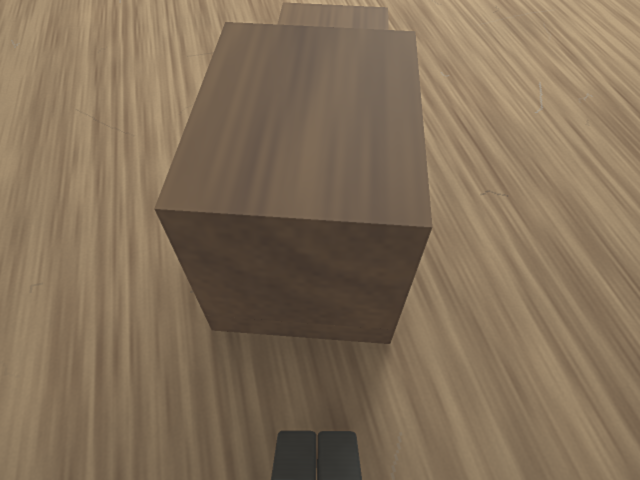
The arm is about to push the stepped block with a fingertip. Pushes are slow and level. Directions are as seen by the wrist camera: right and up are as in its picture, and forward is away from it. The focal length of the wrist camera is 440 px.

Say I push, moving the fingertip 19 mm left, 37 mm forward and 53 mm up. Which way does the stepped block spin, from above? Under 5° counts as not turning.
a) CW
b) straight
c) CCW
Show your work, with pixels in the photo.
The push goes from (316, 454) to (254, 226).
In the photo, it goes mostly up.
The center of mass is at (315, 153). Projected to the push's height, it's at (315, 186).
The push's line passes left of the center of mass.
Pushing up, left of the center of mass, turns it clockwise.
Answer: a

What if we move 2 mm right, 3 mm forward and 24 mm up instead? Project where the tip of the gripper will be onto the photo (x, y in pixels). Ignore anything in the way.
(327, 345)

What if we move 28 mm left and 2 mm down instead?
(194, 463)
